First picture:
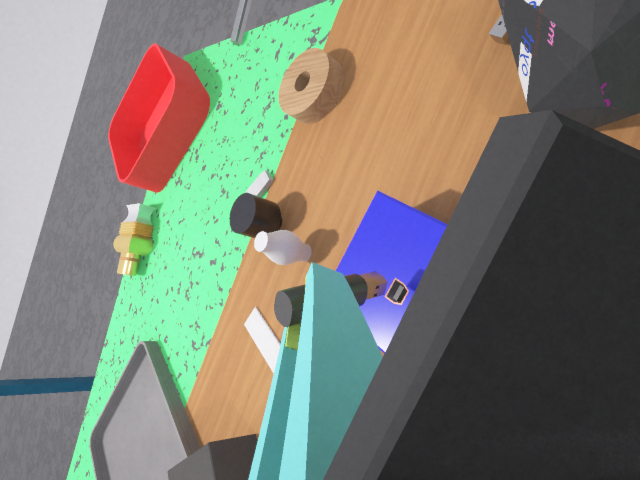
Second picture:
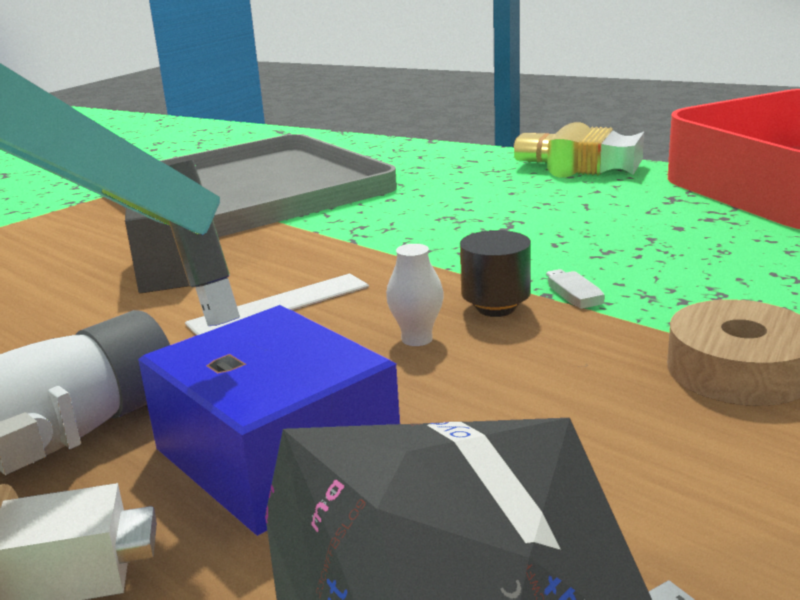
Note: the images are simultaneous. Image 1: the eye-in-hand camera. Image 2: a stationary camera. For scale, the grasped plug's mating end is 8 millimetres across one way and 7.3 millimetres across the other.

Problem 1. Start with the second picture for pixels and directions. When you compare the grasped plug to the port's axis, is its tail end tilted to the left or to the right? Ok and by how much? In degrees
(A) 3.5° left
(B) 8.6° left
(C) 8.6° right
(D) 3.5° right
B
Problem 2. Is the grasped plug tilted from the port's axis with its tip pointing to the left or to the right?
right
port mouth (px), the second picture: (225, 364)
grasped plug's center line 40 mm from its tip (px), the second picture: (180, 186)
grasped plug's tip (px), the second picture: (223, 322)
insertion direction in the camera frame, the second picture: [0.06, 0.91, 0.40]
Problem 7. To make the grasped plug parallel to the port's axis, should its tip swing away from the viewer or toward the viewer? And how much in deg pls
away, 18.6°
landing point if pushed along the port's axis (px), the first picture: (398, 288)
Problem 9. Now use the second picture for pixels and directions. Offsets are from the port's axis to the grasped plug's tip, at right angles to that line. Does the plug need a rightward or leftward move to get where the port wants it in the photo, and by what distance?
Leftward, 1 mm
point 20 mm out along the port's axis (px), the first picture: (370, 286)
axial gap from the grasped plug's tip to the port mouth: 14 mm
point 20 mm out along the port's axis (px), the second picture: (215, 302)
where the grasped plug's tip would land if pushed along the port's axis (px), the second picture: (229, 365)
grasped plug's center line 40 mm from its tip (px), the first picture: (297, 305)
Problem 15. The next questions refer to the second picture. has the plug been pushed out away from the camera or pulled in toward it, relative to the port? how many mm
pulled in toward the camera, 1 mm
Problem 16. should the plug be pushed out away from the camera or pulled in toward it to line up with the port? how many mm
pushed out away from the camera, 1 mm
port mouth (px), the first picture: (397, 292)
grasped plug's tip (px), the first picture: (380, 283)
